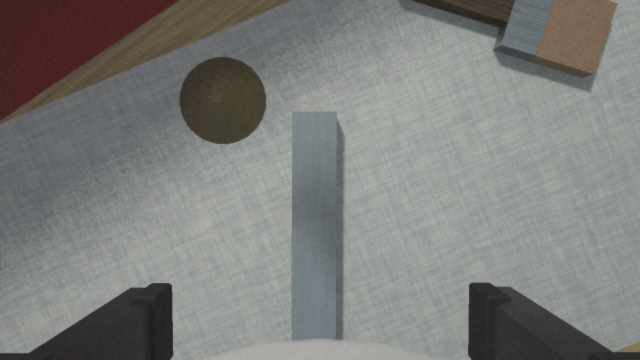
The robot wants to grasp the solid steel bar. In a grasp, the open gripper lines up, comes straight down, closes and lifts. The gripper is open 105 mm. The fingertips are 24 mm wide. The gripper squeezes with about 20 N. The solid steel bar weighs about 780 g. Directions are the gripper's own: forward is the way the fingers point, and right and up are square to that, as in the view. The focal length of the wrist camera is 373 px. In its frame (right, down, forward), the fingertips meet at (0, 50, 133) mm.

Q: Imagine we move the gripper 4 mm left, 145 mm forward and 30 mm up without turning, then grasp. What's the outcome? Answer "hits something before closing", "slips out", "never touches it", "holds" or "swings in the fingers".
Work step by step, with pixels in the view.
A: Open fingertips: (243, 200) and (385, 200)
Their height above the table: 8 mm
Way in: clear.
The fingers overlap it by 9 mm from their tips.
Width at the pads: 31 mm
Once gripped, the pads press on it head-on.
Weight: about 780 g
Center of mass: (314, 237), 27 mm horizontally from the middle of where it's gripped
The pads can hold that.
Answer: holds
